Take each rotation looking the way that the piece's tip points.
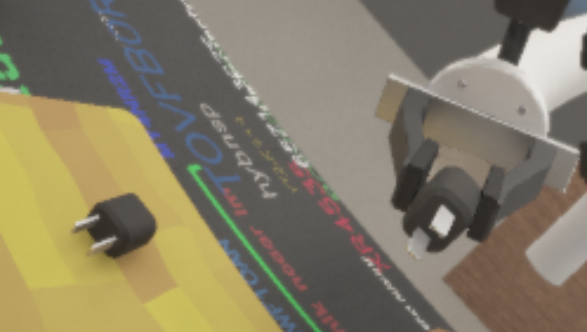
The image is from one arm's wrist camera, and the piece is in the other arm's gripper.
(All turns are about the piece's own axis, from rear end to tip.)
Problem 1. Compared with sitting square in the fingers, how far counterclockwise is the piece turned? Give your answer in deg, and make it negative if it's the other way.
23.7

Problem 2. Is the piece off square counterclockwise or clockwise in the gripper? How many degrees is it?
counterclockwise, 23.7 degrees
